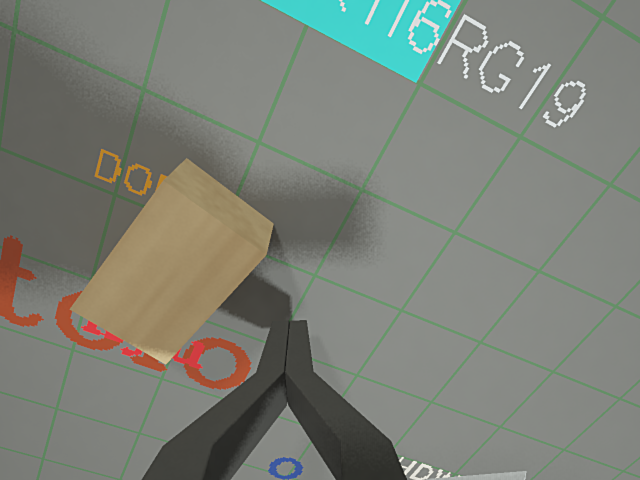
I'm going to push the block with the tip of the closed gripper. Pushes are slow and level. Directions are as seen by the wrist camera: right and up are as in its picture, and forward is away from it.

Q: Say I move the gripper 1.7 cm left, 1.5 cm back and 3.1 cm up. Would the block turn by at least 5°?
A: Yes.

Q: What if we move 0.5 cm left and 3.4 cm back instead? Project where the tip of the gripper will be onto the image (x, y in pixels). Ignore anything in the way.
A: (256, 376)
